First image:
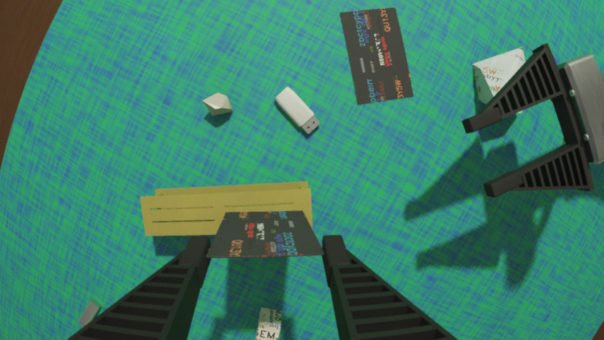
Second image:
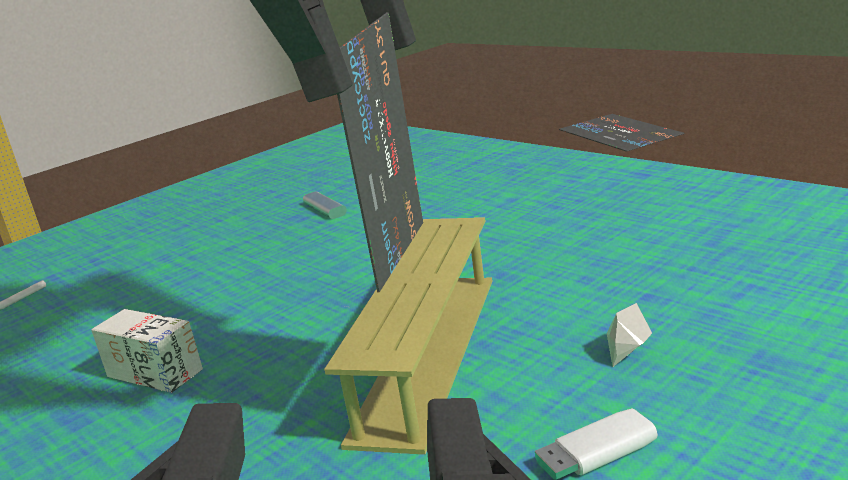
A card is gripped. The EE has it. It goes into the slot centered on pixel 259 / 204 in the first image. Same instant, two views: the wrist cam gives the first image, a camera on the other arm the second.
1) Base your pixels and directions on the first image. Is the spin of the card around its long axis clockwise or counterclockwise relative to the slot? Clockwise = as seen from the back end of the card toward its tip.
Clockwise
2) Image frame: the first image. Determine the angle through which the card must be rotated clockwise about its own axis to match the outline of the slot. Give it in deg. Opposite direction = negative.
-2.7
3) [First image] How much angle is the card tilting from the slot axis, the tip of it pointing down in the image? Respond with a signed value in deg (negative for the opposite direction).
+0.6
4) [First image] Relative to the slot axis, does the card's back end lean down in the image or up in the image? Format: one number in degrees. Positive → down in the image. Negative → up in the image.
-0.6
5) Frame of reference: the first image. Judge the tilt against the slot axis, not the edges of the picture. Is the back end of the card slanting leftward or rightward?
It slants rightward.
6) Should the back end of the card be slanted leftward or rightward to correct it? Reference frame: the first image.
It should be slanted leftward.
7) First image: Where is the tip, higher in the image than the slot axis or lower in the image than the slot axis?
Higher
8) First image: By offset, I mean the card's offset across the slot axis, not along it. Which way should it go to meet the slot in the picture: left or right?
Left
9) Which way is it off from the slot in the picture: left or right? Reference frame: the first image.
Right
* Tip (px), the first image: (264, 211)
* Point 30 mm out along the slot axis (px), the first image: (255, 214)
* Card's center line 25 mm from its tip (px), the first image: (264, 221)
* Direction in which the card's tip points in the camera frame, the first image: [-0.12, -0.11, 0.99]
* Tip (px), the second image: (402, 255)
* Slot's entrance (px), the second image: (413, 314)
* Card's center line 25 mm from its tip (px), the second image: (391, 196)
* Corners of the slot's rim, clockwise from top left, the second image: (428, 284), (431, 284), (396, 349), (393, 349)
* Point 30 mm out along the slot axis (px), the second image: (402, 247)
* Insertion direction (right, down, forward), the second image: [0.14, 0.91, 0.39]
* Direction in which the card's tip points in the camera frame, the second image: [0.15, 0.88, 0.45]
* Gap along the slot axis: 29.2 mm
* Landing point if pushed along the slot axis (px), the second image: (412, 321)
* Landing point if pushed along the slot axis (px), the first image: (266, 202)
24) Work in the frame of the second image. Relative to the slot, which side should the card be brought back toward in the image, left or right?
Right
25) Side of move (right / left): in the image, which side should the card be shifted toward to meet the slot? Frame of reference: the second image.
Right
